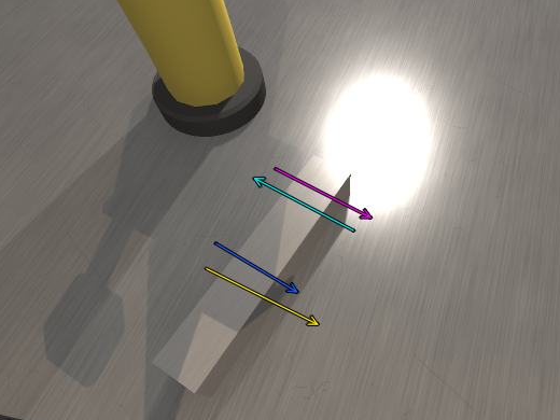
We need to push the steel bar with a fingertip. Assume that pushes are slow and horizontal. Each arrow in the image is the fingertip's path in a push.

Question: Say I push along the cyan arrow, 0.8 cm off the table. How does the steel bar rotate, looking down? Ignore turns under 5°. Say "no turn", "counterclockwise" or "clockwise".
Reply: counterclockwise
